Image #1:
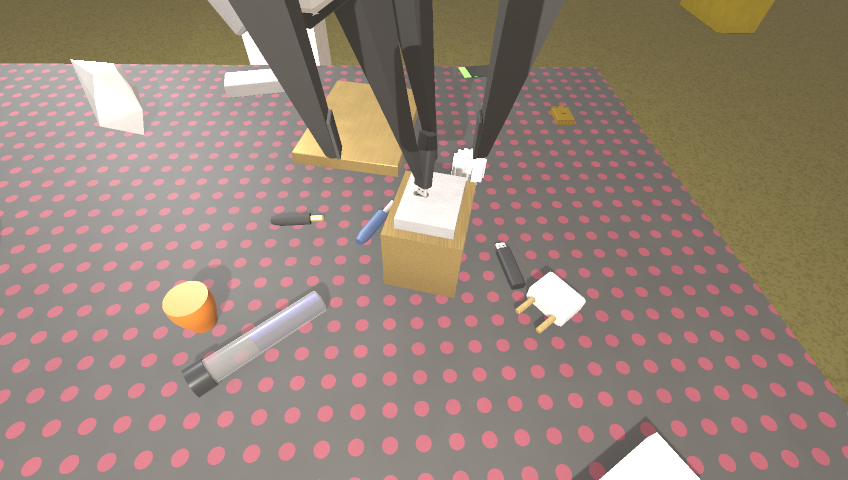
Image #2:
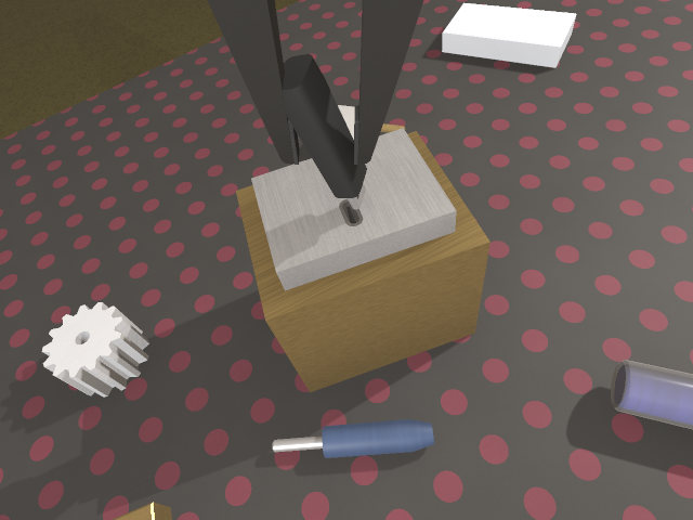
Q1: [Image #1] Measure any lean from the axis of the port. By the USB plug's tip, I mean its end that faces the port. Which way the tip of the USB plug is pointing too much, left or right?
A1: It points too much to the left.

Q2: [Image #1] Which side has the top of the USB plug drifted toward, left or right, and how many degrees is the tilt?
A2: Right, 3°

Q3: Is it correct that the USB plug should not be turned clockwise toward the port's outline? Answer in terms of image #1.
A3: Yes

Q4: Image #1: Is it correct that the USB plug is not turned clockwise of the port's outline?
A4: No

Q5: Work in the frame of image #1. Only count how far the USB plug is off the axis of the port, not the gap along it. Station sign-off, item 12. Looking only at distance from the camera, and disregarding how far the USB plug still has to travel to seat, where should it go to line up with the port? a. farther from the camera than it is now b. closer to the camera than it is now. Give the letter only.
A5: a

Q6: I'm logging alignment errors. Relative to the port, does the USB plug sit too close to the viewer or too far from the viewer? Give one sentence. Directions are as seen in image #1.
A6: It sits too close to the viewer.

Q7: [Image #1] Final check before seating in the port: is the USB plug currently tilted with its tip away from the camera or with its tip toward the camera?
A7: It is tilted with its tip 12° toward the camera.

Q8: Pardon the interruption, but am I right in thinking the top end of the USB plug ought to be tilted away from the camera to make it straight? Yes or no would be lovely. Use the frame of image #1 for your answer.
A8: No

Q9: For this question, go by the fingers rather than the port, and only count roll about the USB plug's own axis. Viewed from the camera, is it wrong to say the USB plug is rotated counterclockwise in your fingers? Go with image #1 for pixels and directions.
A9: Yes

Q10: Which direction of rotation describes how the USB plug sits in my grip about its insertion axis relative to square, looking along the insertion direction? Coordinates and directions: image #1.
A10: Clockwise

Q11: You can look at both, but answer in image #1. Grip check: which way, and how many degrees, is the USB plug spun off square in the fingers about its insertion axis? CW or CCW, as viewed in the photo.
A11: CW 16°
